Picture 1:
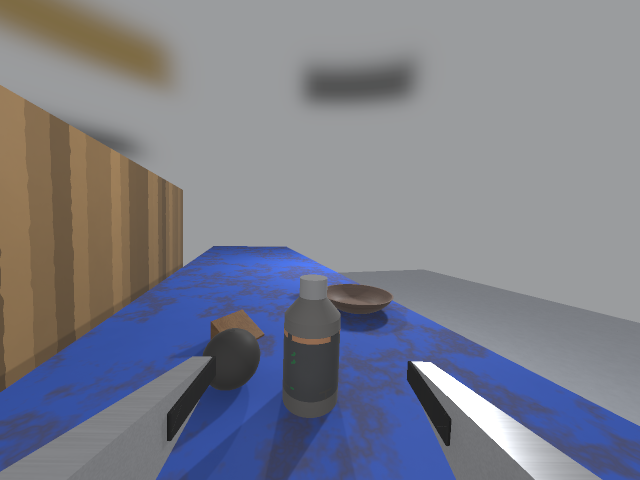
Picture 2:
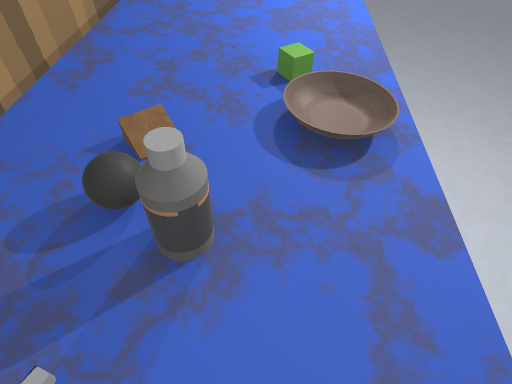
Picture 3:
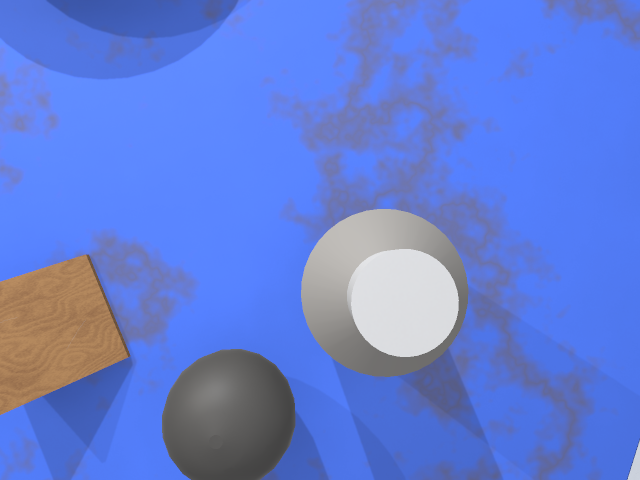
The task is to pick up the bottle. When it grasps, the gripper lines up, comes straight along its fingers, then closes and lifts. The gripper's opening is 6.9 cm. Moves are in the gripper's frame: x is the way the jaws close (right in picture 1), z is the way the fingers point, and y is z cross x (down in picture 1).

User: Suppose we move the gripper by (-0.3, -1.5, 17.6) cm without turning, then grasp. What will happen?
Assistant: The fingers miss it, and close on air.
